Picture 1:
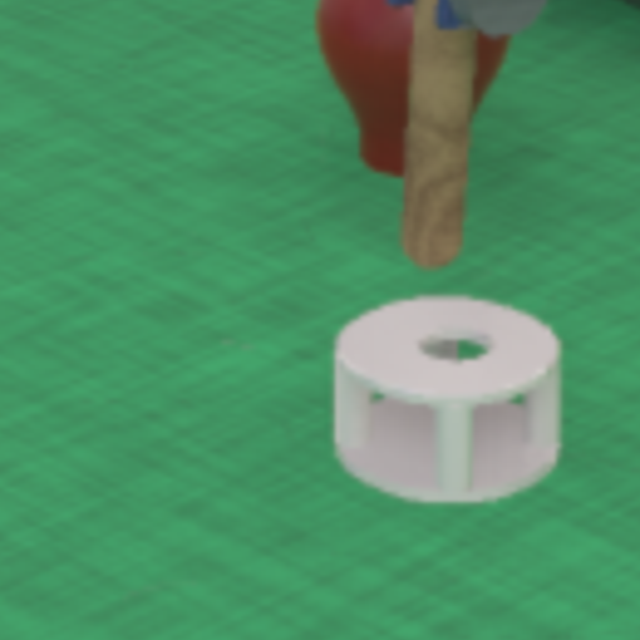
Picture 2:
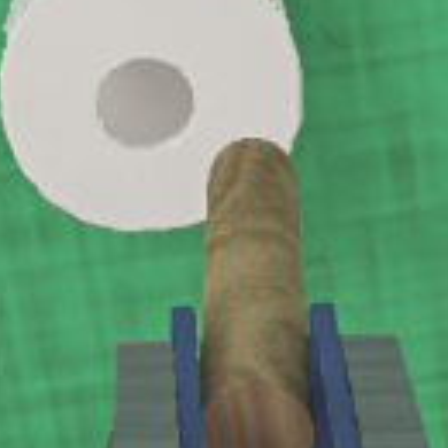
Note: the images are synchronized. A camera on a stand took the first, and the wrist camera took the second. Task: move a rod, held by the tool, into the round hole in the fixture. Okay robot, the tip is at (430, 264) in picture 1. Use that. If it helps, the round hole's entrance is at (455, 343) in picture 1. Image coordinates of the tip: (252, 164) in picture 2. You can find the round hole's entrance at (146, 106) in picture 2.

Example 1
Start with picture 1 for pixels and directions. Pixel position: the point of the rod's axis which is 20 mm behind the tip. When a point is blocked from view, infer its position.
(438, 133)

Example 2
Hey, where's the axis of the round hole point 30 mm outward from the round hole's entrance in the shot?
(456, 139)

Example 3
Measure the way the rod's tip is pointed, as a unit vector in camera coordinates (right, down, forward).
[-0.01, 0.89, 0.46]

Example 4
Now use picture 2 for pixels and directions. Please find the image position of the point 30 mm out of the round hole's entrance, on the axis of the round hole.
(154, 236)

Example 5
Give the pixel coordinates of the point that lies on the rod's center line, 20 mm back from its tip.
(253, 258)

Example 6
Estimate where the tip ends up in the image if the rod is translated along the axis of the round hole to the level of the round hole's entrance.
(247, 135)

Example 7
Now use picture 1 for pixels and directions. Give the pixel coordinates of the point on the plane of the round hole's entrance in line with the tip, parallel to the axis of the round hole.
(430, 311)

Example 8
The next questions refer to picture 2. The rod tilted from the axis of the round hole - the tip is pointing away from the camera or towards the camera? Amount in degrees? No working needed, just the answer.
0 deg

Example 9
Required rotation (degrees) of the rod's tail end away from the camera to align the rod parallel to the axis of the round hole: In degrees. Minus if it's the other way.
0

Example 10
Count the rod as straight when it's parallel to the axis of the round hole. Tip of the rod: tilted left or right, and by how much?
Right by 4°

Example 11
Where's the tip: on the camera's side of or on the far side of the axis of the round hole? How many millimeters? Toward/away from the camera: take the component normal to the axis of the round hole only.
5 mm to the far side

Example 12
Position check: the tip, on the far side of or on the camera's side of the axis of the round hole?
Far side

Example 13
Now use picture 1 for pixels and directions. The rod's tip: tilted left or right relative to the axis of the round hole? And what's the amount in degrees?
3 deg left

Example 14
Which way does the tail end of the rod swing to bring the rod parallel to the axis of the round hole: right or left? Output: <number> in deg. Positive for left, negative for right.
3
